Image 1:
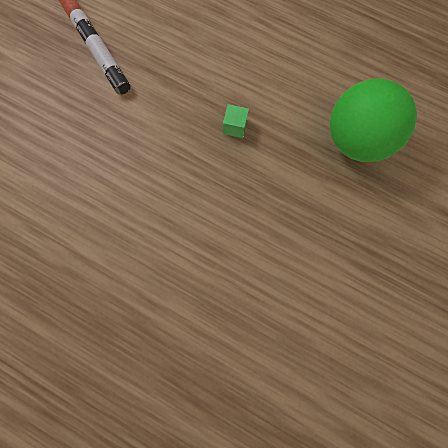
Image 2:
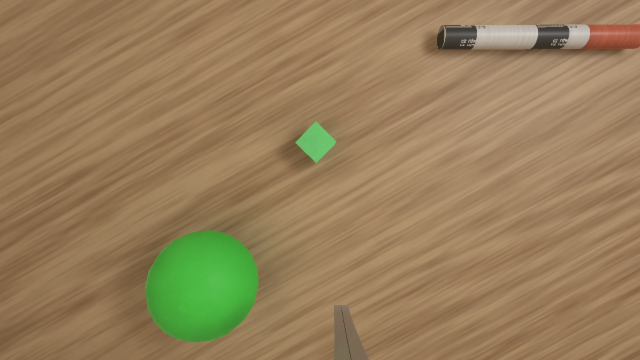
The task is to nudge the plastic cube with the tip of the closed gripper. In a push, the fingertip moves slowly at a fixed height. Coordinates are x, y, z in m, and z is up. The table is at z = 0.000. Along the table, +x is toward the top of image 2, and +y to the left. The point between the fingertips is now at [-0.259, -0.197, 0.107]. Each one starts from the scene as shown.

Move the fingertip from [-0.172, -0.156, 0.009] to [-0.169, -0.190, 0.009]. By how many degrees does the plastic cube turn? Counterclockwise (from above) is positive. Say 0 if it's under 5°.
-28

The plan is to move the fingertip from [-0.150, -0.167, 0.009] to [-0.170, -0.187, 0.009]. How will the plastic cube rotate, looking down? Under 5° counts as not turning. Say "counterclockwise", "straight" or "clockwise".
clockwise

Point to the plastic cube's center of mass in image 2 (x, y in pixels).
[316, 142]

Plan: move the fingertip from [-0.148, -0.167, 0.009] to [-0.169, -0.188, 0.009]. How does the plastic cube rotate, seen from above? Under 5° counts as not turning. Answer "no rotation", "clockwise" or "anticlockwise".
clockwise

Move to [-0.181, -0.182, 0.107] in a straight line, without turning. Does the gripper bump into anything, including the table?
No

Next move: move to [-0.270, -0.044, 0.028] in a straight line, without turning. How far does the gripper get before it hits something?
About 0.086 m
